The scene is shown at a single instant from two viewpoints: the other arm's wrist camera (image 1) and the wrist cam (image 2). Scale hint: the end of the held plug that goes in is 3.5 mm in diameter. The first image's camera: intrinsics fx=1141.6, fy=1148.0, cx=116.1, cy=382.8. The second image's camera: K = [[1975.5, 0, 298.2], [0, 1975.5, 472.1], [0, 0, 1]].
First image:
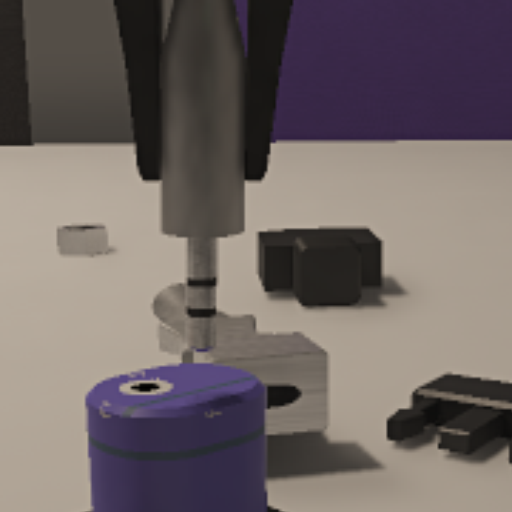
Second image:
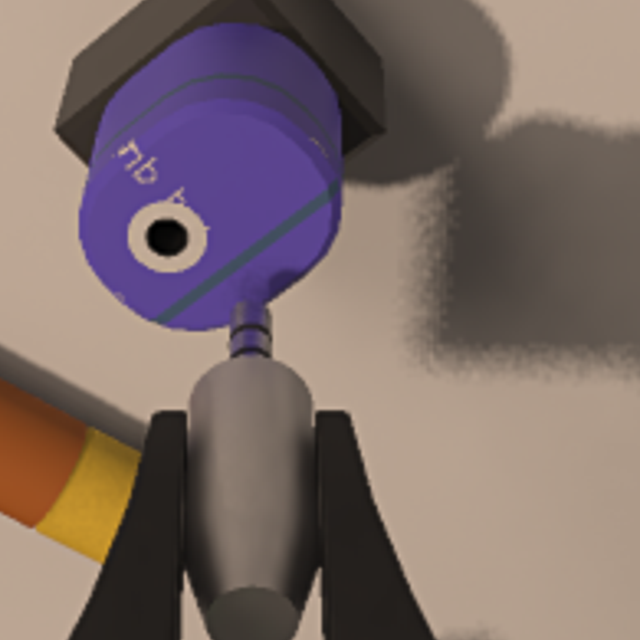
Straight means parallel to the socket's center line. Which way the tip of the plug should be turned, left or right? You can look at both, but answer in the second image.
It should be turned to the right.
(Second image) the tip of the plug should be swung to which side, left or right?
right
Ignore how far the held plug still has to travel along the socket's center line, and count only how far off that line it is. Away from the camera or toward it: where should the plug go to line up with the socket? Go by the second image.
Toward it
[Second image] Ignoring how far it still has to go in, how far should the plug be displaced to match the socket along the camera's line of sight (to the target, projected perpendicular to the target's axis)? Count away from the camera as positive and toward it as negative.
-3.2 mm
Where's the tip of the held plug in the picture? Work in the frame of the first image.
[201, 348]
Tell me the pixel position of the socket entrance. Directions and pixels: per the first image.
[145, 387]
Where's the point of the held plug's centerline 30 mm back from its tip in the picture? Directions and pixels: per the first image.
[203, 85]
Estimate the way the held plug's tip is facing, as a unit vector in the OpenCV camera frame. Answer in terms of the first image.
[0.02, 0.95, 0.30]
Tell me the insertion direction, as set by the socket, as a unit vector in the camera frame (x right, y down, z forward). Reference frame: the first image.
[0.05, 0.96, 0.27]
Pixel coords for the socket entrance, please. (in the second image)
[167, 237]
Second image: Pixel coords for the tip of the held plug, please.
[250, 314]
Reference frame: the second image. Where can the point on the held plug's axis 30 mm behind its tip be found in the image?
[251, 534]
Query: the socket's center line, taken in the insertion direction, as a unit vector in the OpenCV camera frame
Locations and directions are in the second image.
[0.01, -0.56, 0.83]
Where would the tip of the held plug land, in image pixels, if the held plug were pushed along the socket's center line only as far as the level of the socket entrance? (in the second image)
[252, 280]
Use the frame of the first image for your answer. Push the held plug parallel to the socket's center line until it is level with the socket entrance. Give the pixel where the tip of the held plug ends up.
[202, 396]
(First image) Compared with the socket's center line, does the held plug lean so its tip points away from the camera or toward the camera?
Away
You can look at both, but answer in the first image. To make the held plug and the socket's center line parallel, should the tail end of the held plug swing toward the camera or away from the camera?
Away
